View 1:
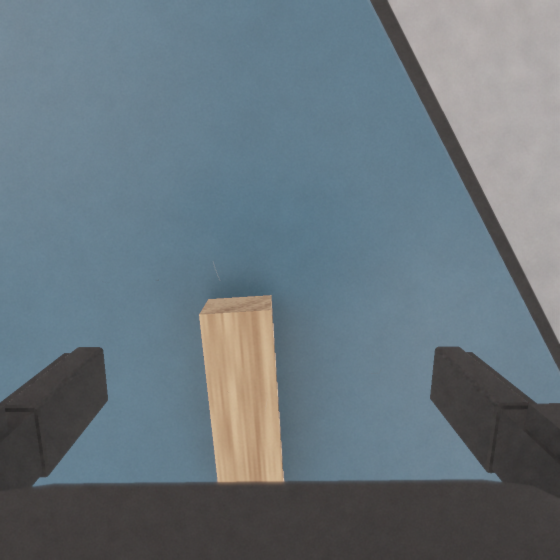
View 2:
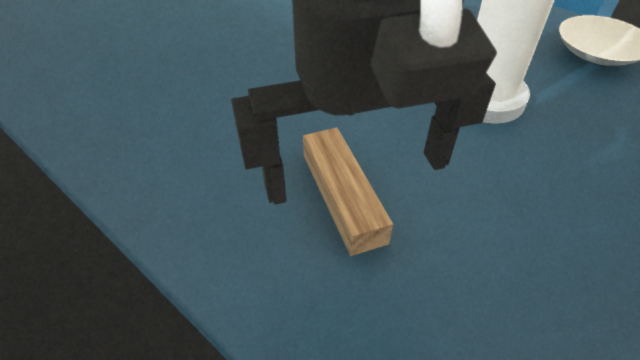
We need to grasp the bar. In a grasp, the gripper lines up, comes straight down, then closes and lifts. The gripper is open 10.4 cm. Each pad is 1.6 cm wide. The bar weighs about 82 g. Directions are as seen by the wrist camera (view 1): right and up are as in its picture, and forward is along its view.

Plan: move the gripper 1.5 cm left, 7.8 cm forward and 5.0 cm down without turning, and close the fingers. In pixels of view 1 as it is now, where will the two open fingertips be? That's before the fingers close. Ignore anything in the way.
(144, 433) and (344, 432)

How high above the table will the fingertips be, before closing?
3.6 cm

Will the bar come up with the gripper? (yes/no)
no

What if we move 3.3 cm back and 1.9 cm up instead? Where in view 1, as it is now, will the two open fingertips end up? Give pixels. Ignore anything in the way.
(43, 326) and (485, 326)

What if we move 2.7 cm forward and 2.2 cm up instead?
(139, 300) and (405, 300)

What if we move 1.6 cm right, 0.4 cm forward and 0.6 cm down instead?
(161, 390) and (474, 389)

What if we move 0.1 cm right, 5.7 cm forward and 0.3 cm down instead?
(163, 350) and (386, 350)

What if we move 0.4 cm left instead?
(94, 374) and (420, 373)

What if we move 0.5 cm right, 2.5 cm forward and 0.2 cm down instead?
(149, 364) and (419, 363)

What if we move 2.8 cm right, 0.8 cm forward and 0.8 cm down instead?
(200, 390) and (504, 389)

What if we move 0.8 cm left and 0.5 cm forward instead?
(89, 370) and (402, 369)
